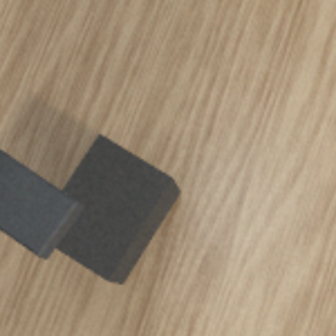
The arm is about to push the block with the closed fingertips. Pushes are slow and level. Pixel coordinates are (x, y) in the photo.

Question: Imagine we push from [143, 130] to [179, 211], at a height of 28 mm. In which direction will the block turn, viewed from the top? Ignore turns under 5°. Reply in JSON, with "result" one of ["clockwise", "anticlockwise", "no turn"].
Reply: {"result": "clockwise"}
